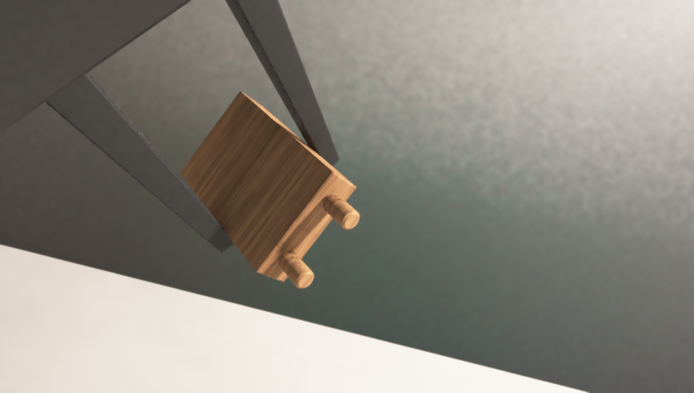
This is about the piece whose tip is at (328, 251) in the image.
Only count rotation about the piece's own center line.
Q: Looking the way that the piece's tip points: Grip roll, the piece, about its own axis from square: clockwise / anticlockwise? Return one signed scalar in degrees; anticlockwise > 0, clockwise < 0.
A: -20
